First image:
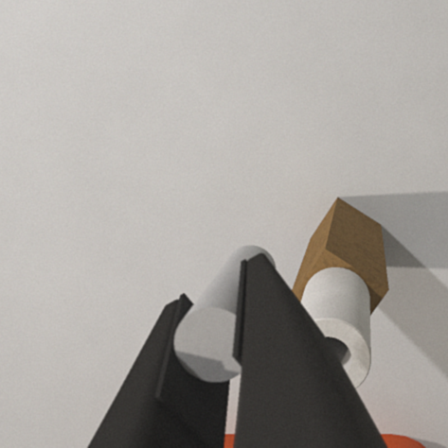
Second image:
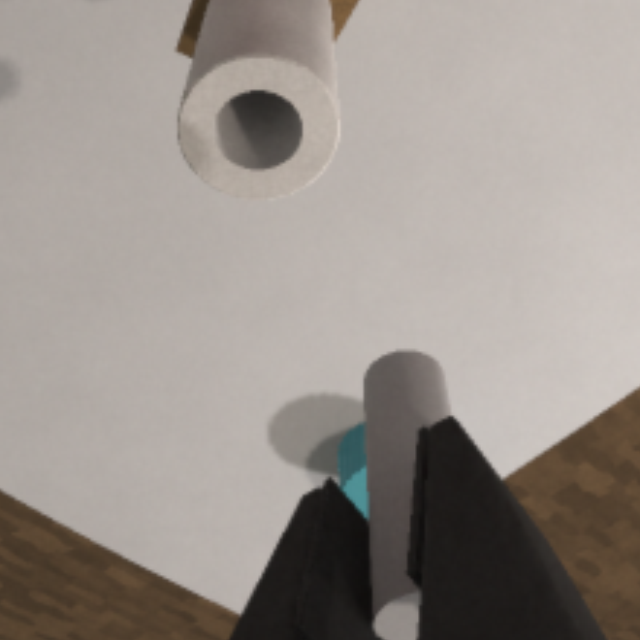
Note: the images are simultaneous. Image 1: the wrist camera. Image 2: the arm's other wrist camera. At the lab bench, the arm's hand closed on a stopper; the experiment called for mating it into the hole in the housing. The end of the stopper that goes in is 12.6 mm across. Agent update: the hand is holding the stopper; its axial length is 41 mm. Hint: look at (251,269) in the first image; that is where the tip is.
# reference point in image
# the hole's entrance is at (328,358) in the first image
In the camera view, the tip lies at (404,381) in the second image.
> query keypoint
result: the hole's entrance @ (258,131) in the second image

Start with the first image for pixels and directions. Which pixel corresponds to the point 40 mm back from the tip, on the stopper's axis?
(214,342)

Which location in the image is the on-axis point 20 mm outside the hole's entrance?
(323,395)

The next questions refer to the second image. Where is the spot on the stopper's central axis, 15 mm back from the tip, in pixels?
(412,457)

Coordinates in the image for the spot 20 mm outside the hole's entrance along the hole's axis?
(252,204)

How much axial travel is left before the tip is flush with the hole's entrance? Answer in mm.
21 mm

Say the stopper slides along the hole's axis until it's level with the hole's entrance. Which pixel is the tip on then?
(390,295)

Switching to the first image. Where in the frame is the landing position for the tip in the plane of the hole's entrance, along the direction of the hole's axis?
(265,245)

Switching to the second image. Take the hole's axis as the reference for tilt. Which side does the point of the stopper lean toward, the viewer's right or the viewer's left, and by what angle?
The viewer's right, 2°

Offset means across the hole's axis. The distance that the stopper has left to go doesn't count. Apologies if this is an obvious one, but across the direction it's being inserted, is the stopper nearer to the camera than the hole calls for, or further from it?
further

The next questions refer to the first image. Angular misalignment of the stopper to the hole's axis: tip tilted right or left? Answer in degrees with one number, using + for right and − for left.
-2

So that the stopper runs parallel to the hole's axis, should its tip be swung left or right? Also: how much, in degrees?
right, 2 deg
